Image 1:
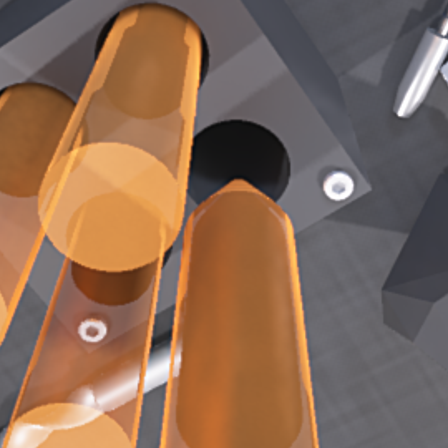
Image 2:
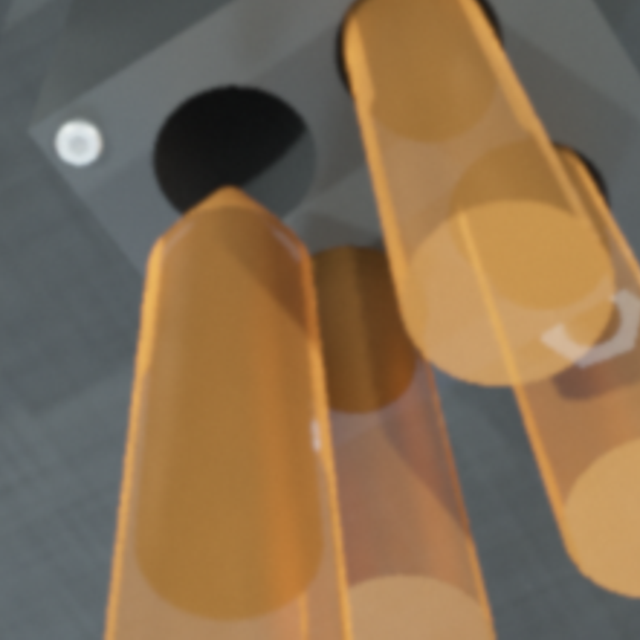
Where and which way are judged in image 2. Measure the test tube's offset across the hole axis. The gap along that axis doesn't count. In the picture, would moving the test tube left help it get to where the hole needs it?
No
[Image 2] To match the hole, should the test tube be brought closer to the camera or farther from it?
Closer
